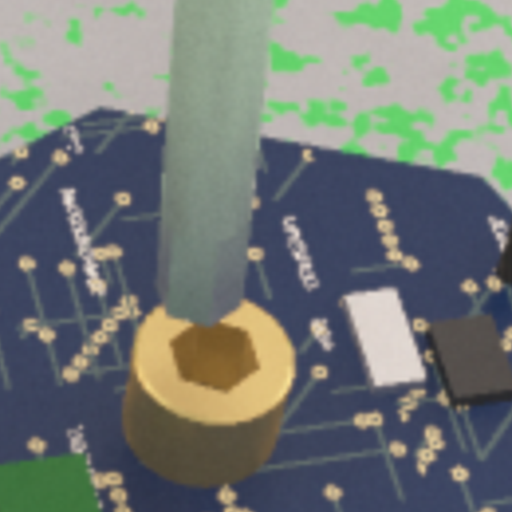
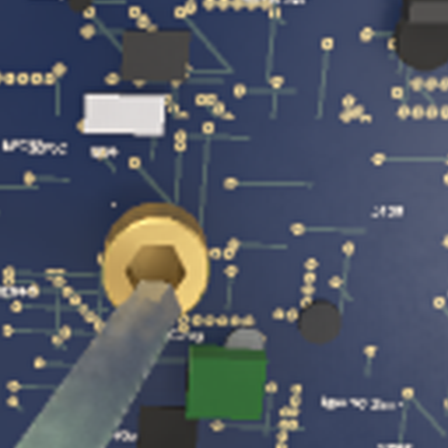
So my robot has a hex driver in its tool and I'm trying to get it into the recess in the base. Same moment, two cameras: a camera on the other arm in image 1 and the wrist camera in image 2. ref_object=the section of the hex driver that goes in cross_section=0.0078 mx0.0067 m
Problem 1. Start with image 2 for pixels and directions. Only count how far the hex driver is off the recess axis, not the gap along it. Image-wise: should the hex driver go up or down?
Up
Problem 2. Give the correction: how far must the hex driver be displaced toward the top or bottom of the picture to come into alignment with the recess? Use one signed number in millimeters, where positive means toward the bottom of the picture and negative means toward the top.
-2 mm
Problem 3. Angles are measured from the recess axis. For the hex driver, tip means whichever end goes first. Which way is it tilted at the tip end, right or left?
right
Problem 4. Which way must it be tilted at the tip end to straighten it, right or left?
left
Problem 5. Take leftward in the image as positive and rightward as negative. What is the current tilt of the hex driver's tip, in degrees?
-11°
